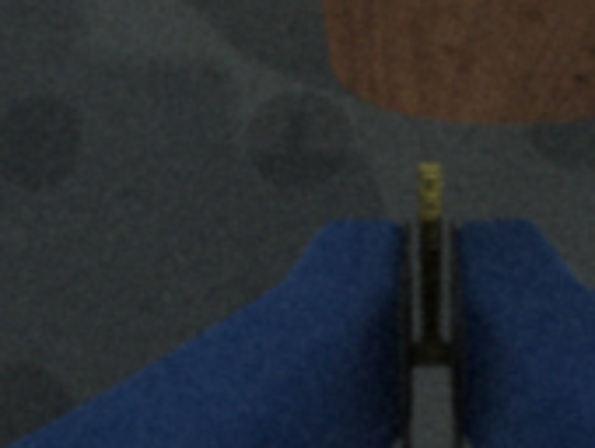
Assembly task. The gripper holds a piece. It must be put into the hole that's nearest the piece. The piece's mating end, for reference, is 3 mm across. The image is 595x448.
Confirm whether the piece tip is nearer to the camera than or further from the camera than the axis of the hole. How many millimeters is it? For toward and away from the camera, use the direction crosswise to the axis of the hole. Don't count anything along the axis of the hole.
0.5 mm nearer
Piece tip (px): [429, 166]
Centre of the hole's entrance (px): [433, 79]
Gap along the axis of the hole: 11.2 mm
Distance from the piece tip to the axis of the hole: 0.7 mm
